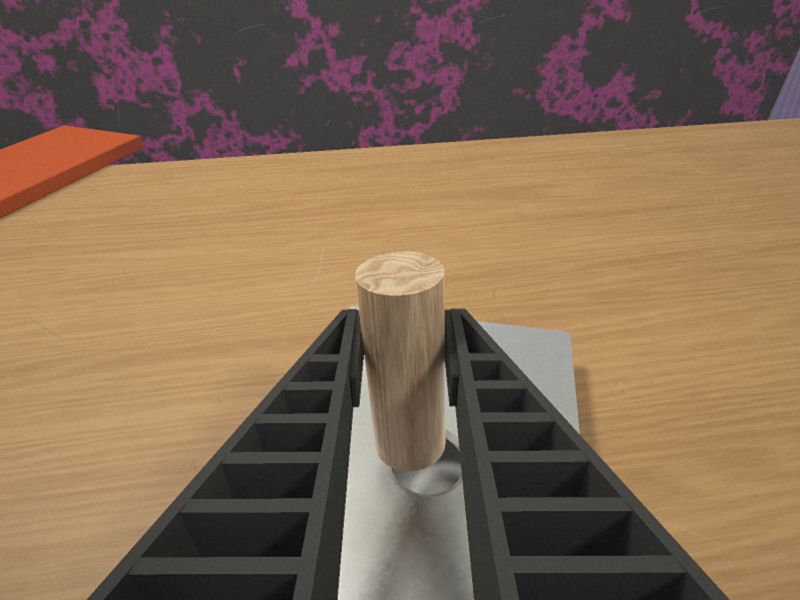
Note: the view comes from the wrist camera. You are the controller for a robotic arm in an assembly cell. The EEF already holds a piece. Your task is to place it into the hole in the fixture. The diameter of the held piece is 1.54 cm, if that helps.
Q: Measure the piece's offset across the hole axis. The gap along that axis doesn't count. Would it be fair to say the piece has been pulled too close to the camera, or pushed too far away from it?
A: pulled
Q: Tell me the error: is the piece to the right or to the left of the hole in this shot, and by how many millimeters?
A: To the left, 3.9 millimeters
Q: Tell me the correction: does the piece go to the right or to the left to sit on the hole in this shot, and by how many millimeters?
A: To the right, 3.9 millimeters
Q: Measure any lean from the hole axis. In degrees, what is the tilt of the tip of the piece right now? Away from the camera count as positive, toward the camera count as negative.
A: -5°
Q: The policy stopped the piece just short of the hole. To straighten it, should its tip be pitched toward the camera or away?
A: Its tip should be pitched away from the camera.
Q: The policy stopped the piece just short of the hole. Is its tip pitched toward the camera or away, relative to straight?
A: Its tip is pitched toward the camera.
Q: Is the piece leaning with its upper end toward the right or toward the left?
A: Its upper end is leaning toward the left.
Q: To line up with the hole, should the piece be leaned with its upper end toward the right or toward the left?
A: Its upper end should be leaned toward the right.
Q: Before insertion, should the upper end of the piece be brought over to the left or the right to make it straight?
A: right
